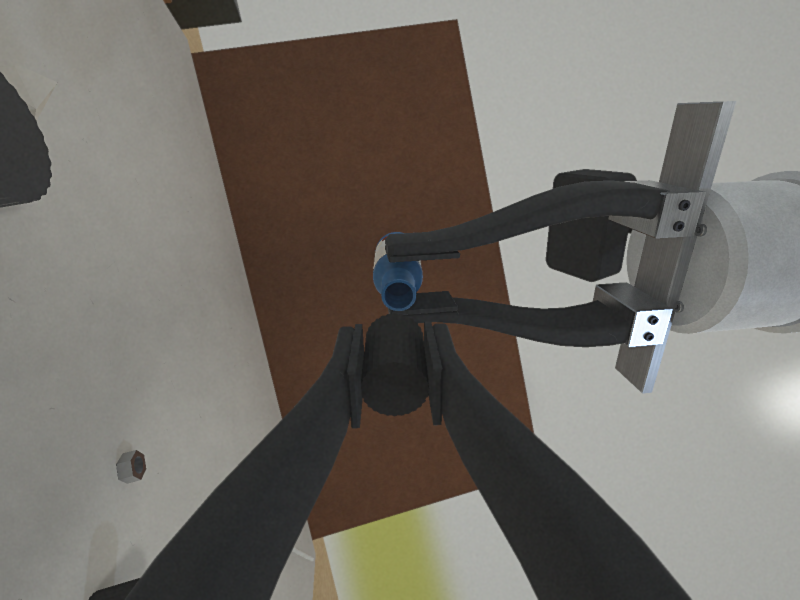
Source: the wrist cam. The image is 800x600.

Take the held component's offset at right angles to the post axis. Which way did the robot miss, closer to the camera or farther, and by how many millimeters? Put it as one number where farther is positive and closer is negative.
+5.2 mm
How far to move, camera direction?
5.2 mm toward the camera.
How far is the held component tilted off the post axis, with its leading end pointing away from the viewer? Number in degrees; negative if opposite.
-3
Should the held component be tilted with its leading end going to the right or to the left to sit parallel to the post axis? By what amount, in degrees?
Left, 1°
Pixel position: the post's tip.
(398, 295)
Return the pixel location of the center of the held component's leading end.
(394, 338)
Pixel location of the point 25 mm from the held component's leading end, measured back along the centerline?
(394, 388)
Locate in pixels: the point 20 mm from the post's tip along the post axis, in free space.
(399, 320)
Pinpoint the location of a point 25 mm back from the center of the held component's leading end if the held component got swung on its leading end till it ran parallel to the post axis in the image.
(395, 384)
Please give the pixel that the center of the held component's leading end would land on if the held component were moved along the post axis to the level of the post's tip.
(394, 308)
